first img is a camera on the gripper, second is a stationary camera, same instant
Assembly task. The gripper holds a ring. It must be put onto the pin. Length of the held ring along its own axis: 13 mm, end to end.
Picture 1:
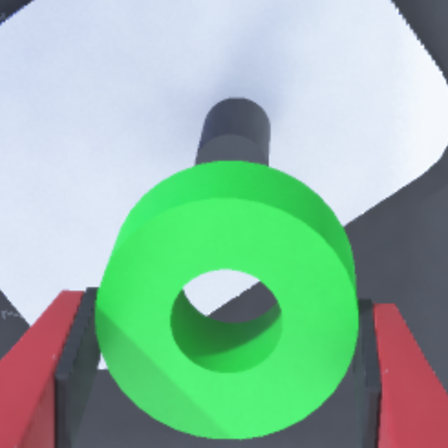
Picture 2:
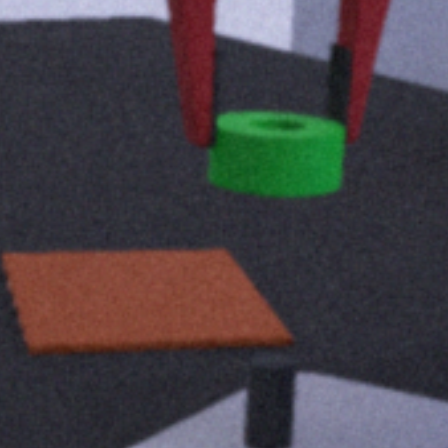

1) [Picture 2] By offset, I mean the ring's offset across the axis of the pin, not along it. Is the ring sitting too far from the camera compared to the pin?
No

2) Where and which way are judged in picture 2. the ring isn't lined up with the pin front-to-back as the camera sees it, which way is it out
forward, toward the camera

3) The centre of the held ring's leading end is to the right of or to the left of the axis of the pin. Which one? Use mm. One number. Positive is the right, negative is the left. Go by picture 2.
-1.7

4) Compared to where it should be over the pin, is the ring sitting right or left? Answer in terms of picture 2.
left
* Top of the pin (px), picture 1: (230, 169)
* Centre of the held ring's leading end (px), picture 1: (232, 275)
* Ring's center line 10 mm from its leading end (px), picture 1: (227, 311)
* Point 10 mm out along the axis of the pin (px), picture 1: (227, 192)
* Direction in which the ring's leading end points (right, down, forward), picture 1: [0.02, -0.28, 0.96]
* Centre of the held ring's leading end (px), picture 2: (274, 182)
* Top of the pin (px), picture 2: (272, 359)
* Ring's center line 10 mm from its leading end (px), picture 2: (277, 137)
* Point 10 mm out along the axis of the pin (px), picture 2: (275, 316)
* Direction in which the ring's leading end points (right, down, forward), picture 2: [-0.08, 0.98, 0.18]
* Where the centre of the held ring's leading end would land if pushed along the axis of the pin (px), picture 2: (264, 362)
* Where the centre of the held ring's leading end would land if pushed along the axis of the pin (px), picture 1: (246, 163)

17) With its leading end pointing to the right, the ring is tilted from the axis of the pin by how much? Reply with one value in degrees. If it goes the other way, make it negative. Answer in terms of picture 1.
0

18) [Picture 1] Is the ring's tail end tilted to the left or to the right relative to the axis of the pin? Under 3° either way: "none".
none

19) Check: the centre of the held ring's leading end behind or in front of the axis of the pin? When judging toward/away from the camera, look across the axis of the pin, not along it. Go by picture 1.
In front

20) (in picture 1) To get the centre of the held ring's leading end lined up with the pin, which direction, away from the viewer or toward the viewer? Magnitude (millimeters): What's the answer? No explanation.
Away, 1.2 mm
